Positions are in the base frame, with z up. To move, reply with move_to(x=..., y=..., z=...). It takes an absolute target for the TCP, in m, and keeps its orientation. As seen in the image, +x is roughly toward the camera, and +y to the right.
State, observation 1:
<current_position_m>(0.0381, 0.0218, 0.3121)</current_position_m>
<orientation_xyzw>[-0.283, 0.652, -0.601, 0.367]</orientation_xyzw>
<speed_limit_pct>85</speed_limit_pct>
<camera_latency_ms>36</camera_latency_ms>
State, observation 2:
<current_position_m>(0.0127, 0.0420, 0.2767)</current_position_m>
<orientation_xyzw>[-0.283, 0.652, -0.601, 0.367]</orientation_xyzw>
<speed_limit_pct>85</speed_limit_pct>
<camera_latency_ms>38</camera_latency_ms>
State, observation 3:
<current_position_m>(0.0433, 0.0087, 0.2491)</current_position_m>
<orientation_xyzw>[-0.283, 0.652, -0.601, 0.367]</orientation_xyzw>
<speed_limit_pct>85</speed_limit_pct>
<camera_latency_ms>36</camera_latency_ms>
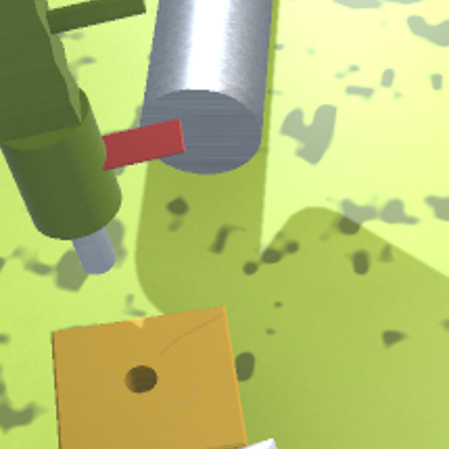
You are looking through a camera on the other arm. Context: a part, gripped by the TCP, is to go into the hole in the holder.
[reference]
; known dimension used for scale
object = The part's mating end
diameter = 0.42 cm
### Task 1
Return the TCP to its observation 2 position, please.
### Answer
move_to(x=0.0127, y=0.0420, z=0.2767)

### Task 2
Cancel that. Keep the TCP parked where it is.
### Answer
move_to(x=0.0433, y=0.0087, z=0.2491)
